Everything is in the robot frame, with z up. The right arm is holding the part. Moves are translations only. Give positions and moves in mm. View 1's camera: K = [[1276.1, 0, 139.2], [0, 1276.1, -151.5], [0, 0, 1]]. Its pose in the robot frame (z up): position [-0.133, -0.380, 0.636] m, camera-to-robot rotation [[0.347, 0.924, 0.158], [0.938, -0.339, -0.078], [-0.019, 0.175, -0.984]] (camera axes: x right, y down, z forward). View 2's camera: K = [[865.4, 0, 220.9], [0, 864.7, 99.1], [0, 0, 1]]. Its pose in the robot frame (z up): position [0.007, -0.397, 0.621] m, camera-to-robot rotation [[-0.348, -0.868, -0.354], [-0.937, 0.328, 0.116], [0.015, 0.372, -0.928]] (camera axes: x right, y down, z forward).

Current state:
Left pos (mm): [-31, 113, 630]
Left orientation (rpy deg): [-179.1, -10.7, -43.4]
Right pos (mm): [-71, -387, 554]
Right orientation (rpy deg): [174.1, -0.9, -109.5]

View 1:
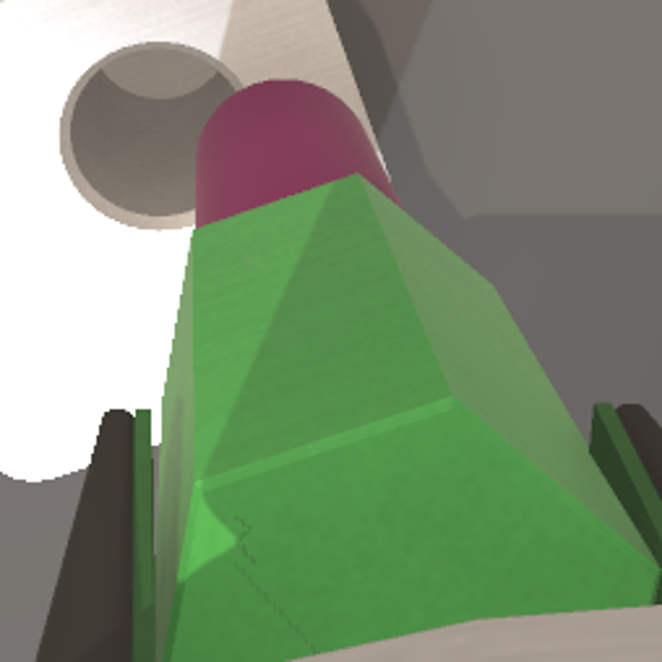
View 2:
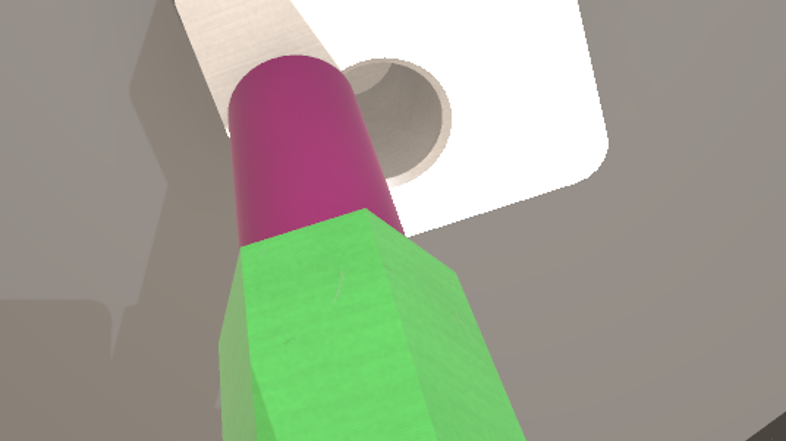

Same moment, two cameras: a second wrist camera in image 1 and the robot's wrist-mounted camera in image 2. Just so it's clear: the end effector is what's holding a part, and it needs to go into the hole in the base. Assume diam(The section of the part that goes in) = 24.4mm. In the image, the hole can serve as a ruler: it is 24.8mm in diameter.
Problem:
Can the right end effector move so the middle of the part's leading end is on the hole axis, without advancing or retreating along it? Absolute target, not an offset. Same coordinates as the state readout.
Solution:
[-80, -402, 554]
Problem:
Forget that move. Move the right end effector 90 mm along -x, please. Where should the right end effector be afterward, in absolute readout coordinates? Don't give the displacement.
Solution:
[-161, -387, 554]
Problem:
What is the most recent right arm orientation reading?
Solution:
[174.1, -0.9, -109.5]
